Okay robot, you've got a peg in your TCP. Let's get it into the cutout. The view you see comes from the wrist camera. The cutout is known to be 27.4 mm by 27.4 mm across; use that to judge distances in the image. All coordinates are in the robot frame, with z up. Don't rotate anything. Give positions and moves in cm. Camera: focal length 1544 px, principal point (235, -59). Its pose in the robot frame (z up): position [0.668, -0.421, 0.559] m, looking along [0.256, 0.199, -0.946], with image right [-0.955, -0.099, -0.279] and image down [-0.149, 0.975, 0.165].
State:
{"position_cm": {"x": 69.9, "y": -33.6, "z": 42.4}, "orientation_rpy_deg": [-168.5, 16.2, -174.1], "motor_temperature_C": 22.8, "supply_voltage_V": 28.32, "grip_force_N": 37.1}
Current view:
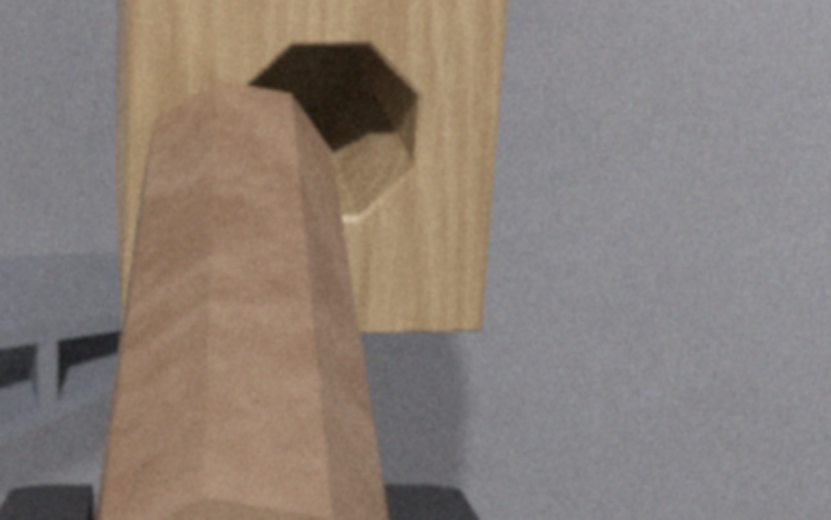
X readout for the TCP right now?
69.9 cm
